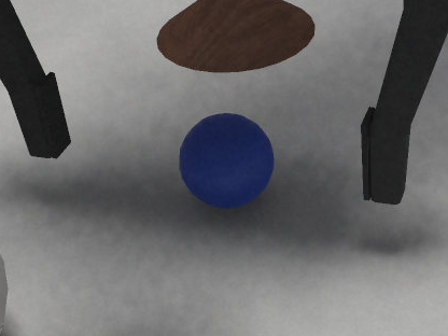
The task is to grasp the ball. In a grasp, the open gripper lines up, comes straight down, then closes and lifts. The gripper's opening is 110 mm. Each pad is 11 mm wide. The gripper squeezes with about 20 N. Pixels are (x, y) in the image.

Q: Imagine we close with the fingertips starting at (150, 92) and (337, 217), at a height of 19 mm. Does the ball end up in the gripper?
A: Yes.
